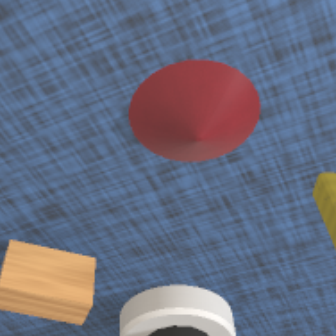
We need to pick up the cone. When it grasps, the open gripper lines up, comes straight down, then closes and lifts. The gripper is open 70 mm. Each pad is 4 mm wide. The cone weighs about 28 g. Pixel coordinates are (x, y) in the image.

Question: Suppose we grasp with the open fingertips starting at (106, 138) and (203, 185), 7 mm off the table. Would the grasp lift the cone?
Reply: No.
